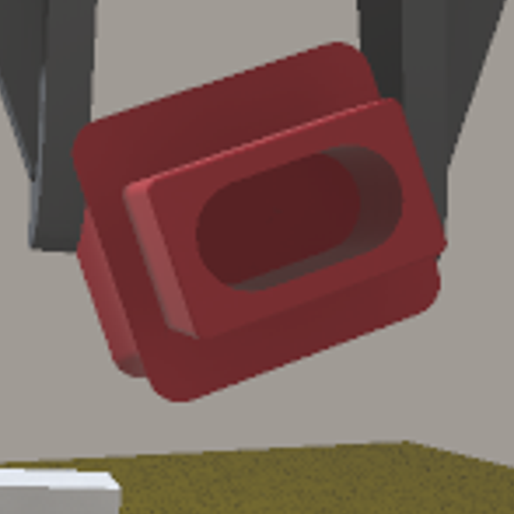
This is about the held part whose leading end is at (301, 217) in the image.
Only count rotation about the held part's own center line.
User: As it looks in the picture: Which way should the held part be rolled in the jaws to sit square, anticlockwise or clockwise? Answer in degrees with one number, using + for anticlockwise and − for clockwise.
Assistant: -24

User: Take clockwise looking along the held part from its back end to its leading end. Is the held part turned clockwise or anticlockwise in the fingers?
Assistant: clockwise

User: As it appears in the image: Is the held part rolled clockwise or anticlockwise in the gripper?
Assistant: anticlockwise

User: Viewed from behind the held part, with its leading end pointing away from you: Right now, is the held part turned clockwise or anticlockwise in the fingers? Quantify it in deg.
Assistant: clockwise, 24°
